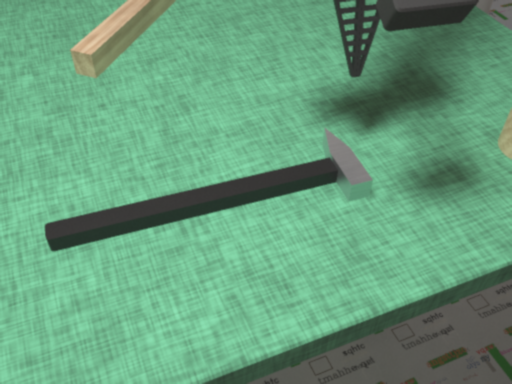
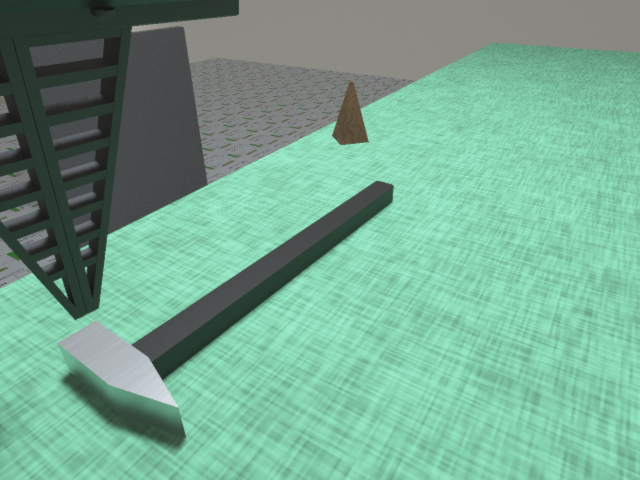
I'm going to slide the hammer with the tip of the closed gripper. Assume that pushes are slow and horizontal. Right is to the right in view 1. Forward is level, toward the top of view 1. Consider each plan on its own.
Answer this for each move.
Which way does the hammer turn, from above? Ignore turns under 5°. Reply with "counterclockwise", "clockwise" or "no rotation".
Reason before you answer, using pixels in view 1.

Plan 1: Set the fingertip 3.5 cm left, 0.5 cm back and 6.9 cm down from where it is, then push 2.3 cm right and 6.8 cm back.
Center of mass: [320, 173]
Path: [308, 140] to [341, 191]
Looking along the push, its line passes 0.6 cm left of the center of mass.
Pushing on the left turns it clockwise.
Answer: clockwise

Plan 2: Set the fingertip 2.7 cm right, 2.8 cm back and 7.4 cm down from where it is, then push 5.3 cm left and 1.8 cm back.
Center of mass: [320, 173]
Path: [377, 160] to [321, 174]
Looking along the push, its line passes 0.1 cm right of the center of mass.
That leaves almost no lever to turn it.
Answer: no rotation

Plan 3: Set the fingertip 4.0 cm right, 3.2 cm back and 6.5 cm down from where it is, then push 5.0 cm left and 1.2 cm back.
Center of mass: [320, 173]
Path: [393, 156] to [340, 165]
The line of the push goes through the center of mass.
That leaves almost no lever to turn it.
Answer: no rotation
